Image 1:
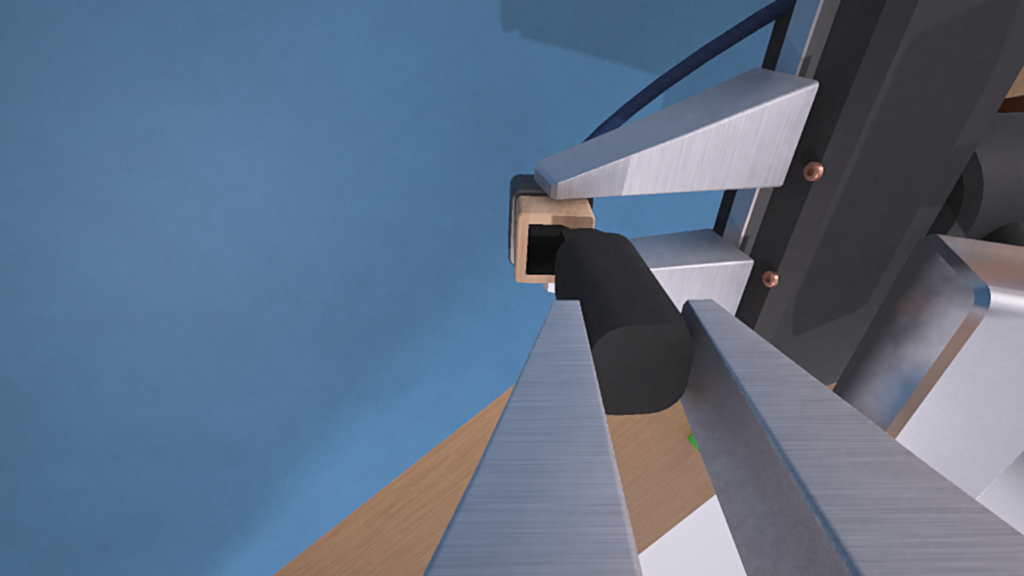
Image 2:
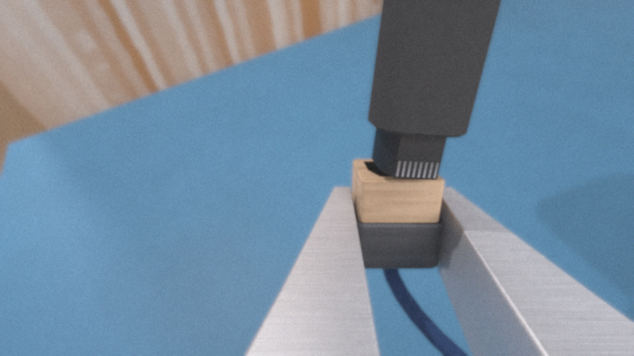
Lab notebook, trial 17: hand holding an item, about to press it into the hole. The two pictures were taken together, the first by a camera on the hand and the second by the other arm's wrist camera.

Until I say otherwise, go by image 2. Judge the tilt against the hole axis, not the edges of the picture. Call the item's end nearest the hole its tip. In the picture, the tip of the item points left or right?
left
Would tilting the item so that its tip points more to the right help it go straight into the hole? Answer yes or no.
yes
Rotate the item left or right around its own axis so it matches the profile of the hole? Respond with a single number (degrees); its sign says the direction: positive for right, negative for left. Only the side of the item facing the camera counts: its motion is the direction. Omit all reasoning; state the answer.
-2.4
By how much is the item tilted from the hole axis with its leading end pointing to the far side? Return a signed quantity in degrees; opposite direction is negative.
1.0
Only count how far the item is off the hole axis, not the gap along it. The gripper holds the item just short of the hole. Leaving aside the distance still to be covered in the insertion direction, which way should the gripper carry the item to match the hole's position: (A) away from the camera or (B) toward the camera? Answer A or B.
A
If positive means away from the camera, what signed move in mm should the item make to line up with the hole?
+7.1 mm
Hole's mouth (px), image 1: (553, 250)
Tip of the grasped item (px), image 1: (584, 253)
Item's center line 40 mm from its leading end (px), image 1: (629, 351)
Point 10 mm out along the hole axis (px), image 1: (557, 271)
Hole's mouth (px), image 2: (394, 168)
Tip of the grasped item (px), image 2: (405, 169)
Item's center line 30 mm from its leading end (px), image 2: (432, 28)
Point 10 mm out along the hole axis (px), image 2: (397, 131)
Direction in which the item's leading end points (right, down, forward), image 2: [-0.07, 0.93, 0.37]
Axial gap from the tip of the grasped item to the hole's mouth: 2.2 mm
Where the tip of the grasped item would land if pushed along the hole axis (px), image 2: (404, 178)
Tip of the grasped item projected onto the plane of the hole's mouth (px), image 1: (583, 249)
